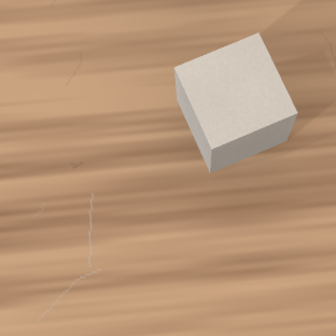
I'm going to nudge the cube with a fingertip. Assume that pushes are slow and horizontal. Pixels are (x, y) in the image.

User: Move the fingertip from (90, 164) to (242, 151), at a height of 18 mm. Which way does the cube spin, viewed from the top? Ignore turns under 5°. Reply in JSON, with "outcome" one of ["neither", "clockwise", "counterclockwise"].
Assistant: {"outcome": "counterclockwise"}
